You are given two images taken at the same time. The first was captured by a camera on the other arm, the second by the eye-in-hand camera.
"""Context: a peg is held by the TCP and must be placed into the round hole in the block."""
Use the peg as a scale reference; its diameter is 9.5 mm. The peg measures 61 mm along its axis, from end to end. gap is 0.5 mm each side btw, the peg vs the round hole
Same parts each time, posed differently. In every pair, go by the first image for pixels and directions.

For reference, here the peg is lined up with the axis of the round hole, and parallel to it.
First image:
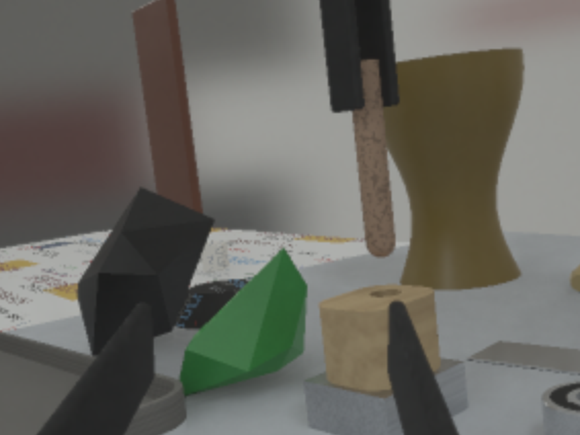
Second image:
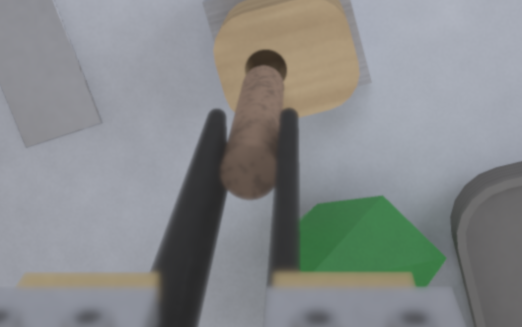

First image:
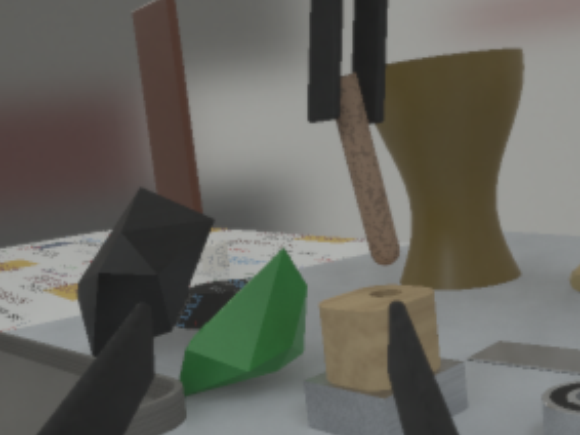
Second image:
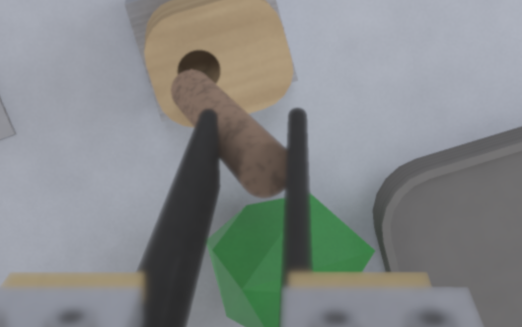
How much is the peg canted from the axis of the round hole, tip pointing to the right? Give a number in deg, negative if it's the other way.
8
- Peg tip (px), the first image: [388, 264]
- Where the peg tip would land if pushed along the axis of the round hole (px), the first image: [391, 290]

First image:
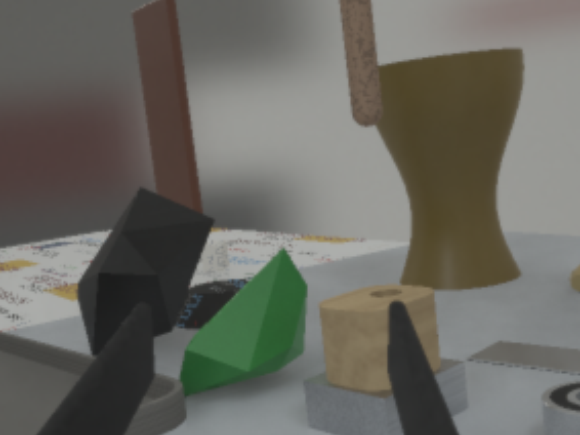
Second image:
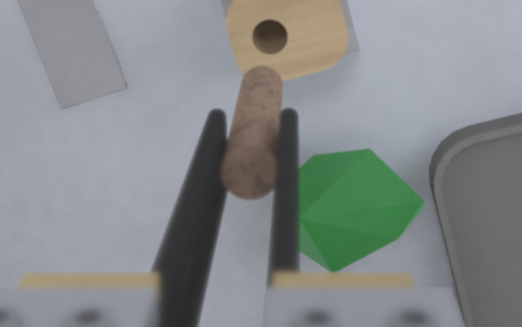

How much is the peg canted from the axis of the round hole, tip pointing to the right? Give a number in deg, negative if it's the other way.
0
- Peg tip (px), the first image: [368, 126]
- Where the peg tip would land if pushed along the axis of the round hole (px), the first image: [385, 293]

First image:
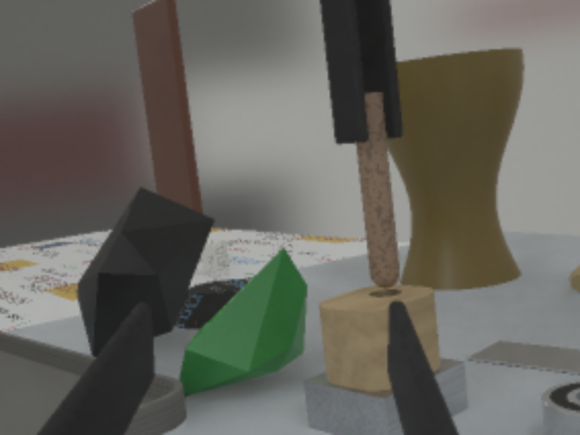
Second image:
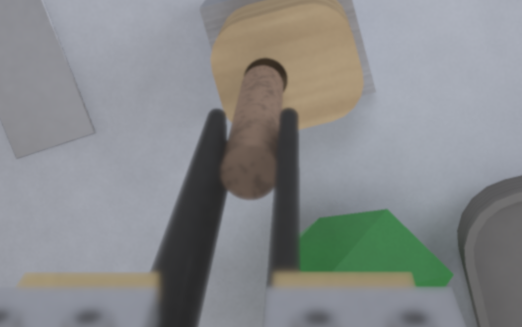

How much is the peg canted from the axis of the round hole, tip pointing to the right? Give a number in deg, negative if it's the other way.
0
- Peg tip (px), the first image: [386, 287]
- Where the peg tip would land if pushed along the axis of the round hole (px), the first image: [387, 292]

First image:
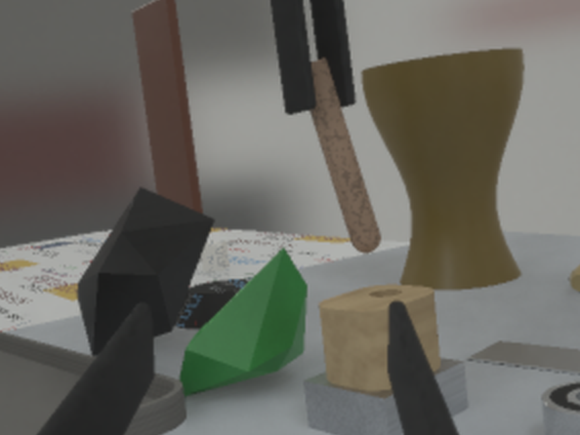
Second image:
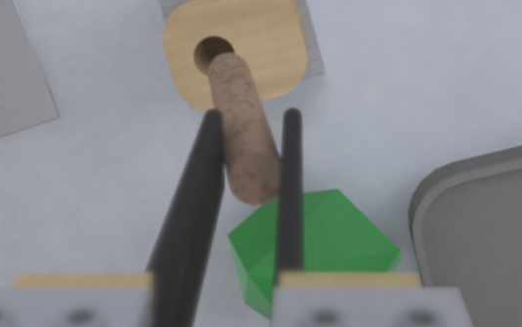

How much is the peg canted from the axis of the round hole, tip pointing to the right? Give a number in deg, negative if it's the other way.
11
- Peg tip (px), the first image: [370, 252]
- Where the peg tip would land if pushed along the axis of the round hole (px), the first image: [374, 295]
